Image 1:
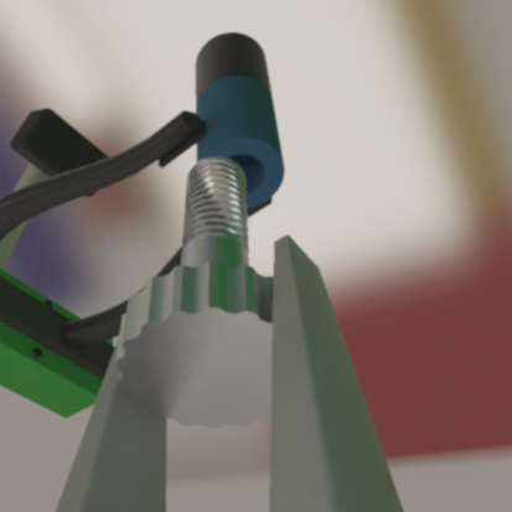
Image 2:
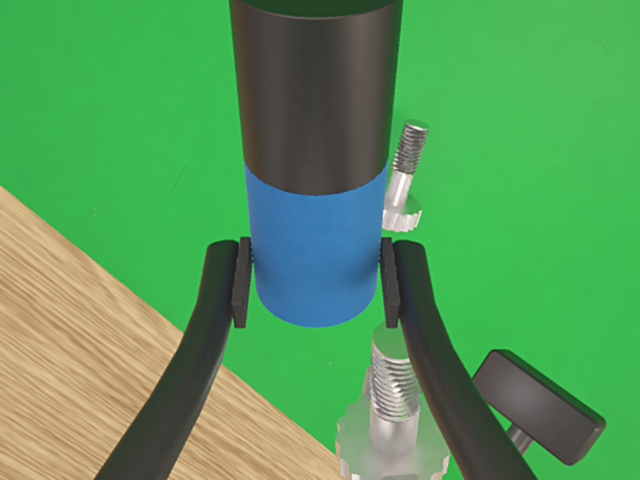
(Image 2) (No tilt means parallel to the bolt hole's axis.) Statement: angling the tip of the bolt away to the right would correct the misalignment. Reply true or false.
true
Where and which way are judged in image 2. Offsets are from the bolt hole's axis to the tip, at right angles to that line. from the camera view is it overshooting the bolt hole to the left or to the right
to the right
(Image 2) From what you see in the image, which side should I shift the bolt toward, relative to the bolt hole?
The left
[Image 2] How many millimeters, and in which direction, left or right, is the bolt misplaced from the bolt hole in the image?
22.3 mm, right
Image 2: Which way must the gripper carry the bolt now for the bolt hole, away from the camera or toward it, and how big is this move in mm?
Toward the camera, 10.5 mm.
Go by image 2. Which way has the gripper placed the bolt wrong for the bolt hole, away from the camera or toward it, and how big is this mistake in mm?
Away from the camera, 10.5 mm.
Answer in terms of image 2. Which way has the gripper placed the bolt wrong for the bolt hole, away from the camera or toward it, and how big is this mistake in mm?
Away from the camera, 10.5 mm.
